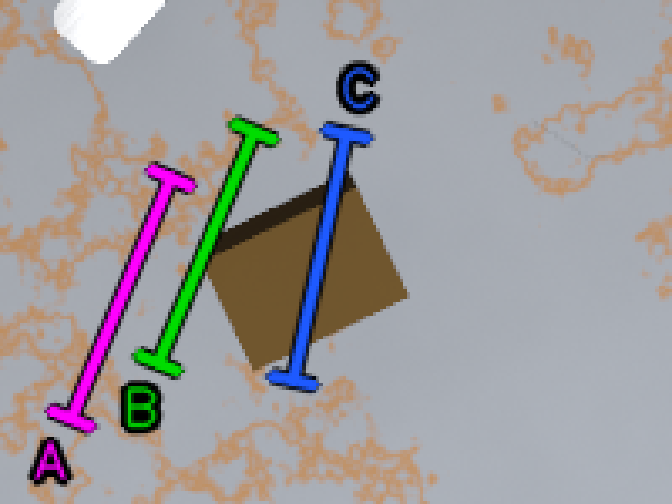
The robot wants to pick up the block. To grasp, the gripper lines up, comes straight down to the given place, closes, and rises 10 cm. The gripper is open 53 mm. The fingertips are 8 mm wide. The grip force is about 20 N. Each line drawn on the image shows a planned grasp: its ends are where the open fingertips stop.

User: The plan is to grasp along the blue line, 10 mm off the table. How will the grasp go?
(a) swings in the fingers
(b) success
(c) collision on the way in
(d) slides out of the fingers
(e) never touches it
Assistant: b
